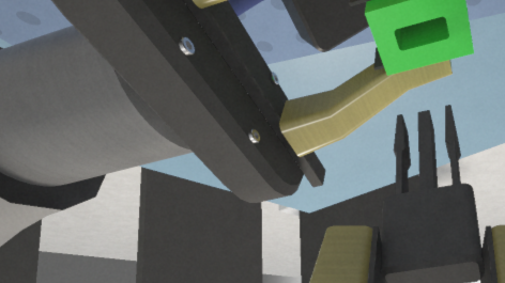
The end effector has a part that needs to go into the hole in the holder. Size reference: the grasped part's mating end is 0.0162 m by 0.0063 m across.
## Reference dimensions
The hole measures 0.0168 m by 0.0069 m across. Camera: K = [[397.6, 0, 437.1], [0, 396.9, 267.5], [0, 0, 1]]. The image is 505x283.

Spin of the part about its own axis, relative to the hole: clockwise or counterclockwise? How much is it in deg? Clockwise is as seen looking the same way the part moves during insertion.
3° clockwise
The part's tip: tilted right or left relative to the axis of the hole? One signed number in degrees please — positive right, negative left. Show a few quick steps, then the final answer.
Tip at [426, 120]
50 mm back along its center line: [433, 274]
If it were straight, that would be at [428, 275]
The difference has a component of 4.3 px right
At about 5.05 px/mm, that's 4.3 / 5.05 = 0.9 mm
Its rear end leans asin(0.9 / 50) = 1° that way, so its tip points left
Answer: -1
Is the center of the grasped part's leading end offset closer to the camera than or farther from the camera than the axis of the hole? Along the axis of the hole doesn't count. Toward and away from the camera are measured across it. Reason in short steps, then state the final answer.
Tip at [426, 120], hole at [421, 34]
Gap along the axis ≈ 39.0 mm
Pushed straight in, it lands at [424, 45]
Its miss has a component of 11.7 px farther from the camera
Scale that way ≈ 3.23 px/mm
Offset = 11.7 / 3.23 = 3.6 mm
Answer: farther
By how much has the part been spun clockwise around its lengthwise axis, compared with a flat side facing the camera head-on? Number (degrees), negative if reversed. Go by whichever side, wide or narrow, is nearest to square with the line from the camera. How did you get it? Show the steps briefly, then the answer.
Across its tip, its midline runs from [399, 125] to [452, 114]
Square to the camera, that would run from [398, 121] to [453, 118]
So it's rolled about 10° counterclockwise
Answer: -10
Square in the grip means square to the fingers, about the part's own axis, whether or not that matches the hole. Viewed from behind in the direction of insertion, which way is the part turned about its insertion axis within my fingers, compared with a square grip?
Anticlockwise
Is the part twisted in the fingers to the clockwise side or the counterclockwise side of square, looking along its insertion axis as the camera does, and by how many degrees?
the counterclockwise side, 11 degrees
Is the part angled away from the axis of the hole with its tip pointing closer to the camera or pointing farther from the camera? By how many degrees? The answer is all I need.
0°
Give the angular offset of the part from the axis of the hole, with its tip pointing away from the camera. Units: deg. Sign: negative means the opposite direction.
0
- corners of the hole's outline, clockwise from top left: [393, 30], [445, 15], [450, 38], [399, 51]
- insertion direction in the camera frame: [-0.03, -0.83, 0.56]
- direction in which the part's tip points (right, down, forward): [-0.04, -0.82, 0.56]
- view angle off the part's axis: 35°
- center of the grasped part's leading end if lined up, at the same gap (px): [422, 108]
